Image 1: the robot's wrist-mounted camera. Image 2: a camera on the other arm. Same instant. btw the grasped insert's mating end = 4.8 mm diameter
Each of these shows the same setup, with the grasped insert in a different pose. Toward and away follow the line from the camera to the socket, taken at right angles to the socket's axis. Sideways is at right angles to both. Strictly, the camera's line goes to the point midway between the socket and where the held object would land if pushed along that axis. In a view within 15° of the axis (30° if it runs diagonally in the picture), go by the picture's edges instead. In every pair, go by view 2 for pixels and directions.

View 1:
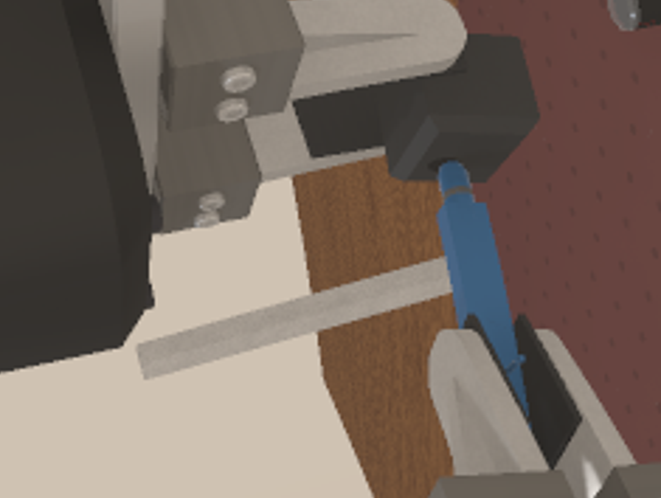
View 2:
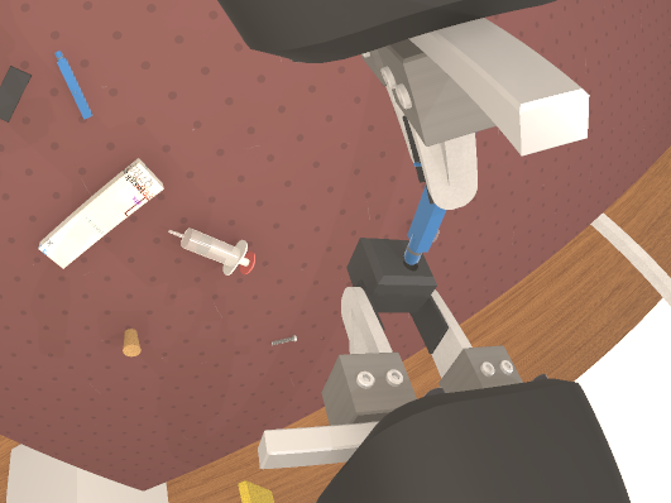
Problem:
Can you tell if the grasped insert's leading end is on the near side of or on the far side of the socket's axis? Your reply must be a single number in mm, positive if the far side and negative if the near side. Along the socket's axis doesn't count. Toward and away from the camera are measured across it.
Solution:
0.9
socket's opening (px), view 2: (410, 264)

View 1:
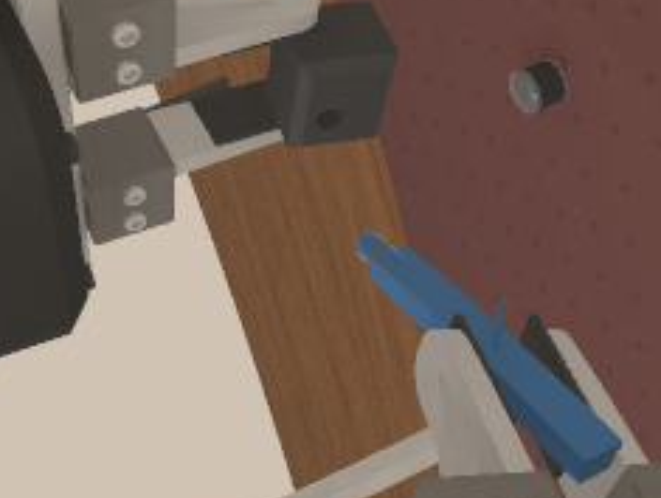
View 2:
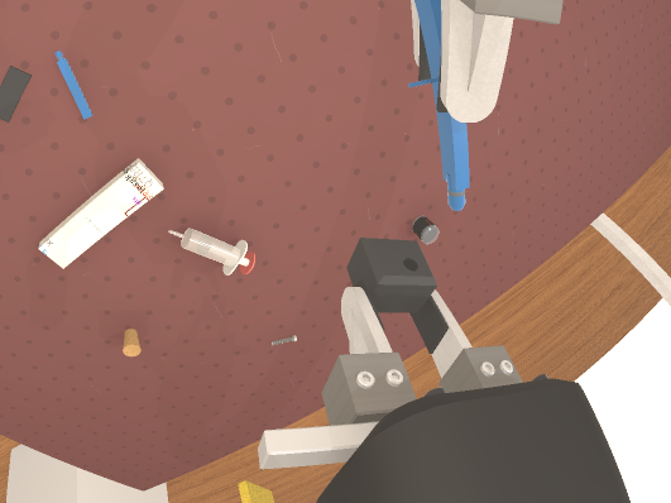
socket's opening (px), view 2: (410, 264)

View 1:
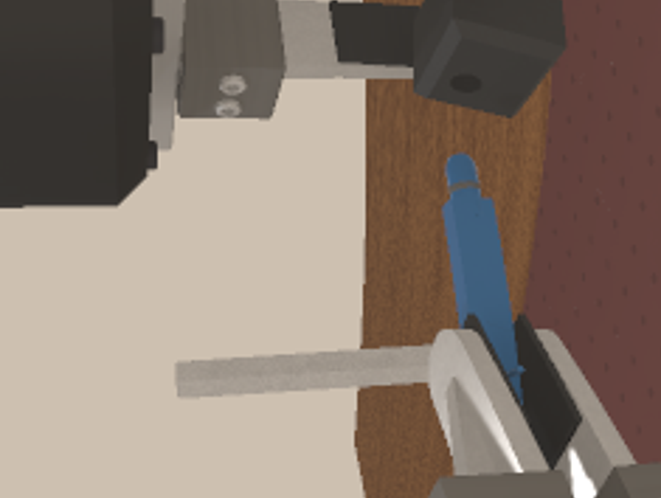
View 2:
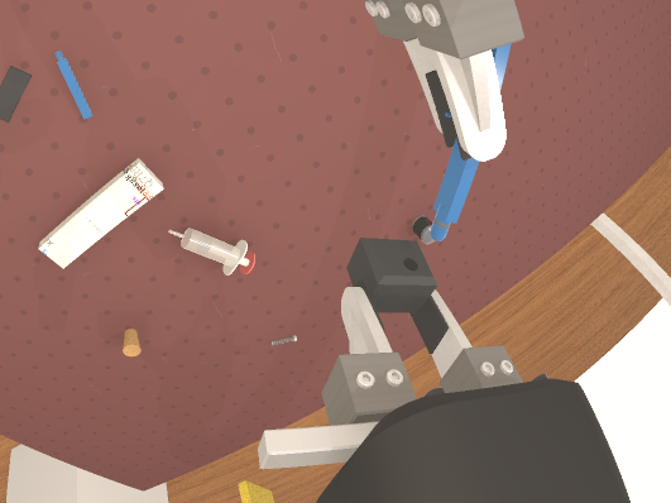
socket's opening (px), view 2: (410, 264)

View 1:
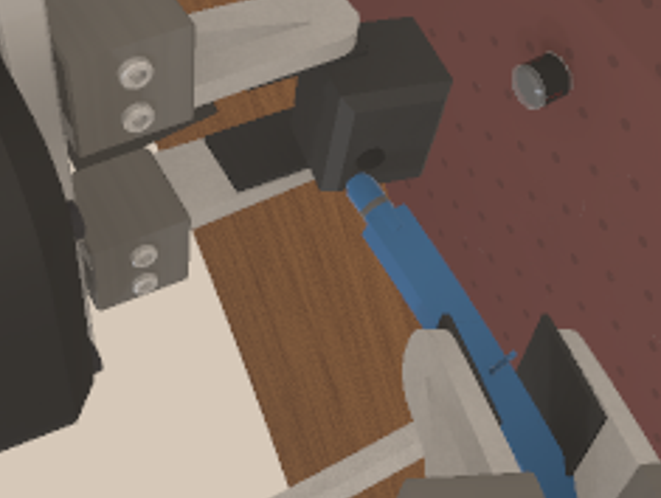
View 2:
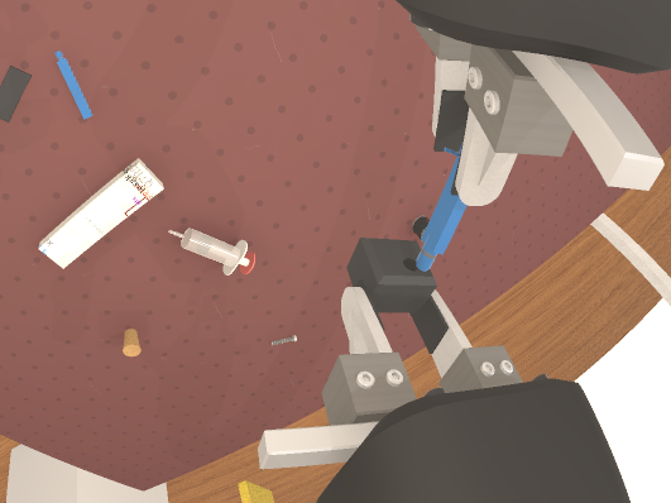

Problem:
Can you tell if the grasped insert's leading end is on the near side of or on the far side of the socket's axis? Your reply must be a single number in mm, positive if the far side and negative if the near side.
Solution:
-1.2
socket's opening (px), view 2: (410, 264)
